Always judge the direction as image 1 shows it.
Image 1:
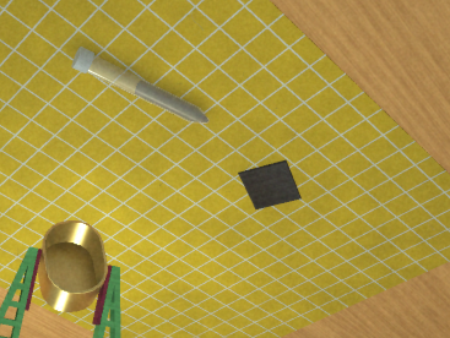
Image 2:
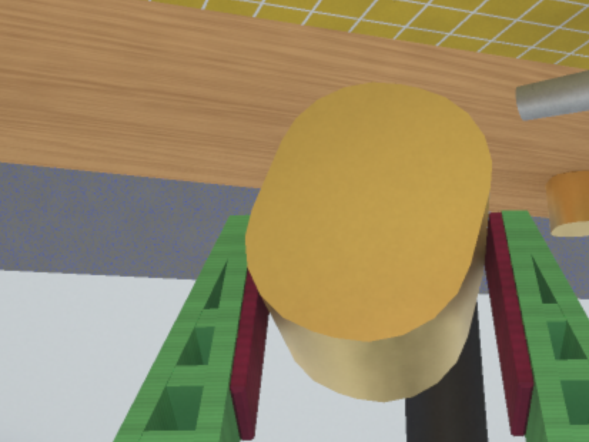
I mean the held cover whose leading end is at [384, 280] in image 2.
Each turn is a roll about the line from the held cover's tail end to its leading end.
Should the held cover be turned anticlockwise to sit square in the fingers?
No
